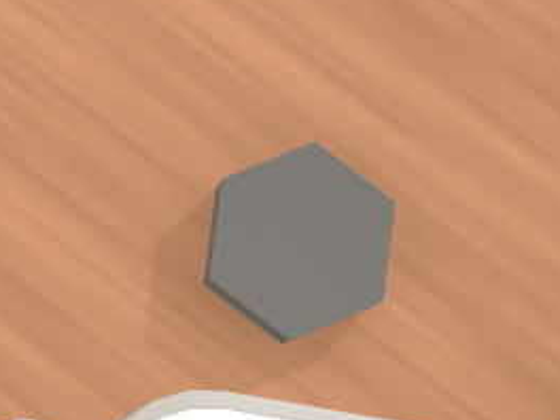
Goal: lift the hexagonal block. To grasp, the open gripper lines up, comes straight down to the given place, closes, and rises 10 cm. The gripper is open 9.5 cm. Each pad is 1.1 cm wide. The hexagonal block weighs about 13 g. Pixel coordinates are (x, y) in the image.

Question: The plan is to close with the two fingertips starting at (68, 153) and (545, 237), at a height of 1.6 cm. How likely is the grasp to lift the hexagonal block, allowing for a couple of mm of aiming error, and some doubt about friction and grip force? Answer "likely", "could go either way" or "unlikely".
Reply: unlikely
